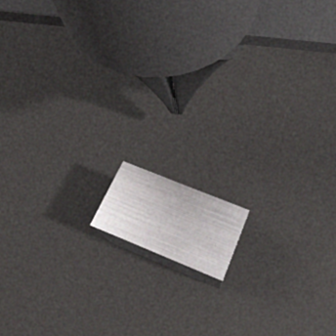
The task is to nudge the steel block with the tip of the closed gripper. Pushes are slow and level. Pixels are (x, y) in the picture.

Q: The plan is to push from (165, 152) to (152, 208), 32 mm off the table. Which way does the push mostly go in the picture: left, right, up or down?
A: down

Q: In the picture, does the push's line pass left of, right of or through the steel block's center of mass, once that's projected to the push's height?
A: Left of it

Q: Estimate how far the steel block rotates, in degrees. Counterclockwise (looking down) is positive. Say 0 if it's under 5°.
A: 22
